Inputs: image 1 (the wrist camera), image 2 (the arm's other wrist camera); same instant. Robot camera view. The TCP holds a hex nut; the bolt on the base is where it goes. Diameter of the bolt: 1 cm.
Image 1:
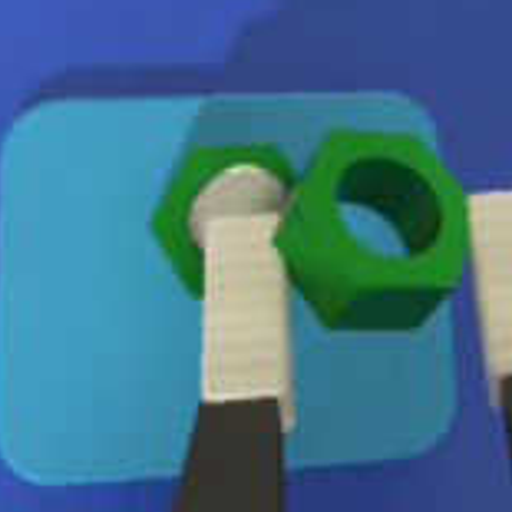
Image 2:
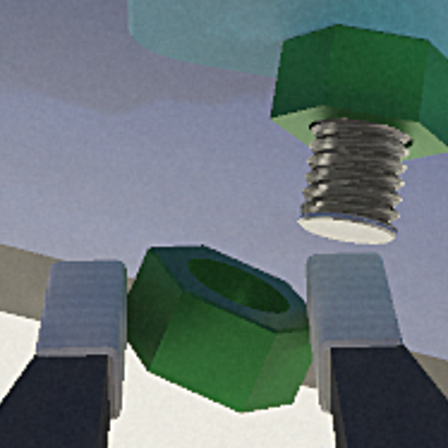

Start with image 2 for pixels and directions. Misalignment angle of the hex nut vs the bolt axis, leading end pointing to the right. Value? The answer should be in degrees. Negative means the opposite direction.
14

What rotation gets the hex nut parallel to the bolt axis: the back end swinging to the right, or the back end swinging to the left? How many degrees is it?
14° right

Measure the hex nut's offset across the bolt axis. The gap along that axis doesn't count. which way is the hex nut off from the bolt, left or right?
left

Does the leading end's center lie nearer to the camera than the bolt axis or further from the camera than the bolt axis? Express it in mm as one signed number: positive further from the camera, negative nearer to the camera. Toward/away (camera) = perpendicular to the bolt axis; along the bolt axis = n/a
-5

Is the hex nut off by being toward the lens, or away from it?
Toward the lens, 5 mm.

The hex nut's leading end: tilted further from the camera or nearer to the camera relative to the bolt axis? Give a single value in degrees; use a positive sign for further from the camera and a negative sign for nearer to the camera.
-27

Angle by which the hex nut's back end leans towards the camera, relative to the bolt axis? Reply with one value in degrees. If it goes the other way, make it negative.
-27
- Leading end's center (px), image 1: (356, 251)
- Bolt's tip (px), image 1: (245, 214)
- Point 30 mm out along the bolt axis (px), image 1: (284, 194)
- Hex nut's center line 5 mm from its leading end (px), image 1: (375, 225)
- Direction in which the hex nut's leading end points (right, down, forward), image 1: [-0.36, 0.66, 0.66]
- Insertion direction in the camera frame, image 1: [-0.18, 0.26, 0.95]
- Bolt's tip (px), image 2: (346, 231)
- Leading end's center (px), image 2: (238, 285)
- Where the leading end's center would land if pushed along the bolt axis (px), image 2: (252, 205)
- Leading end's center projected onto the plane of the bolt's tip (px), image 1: (342, 253)

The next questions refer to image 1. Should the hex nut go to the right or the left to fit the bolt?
It should go to the left.
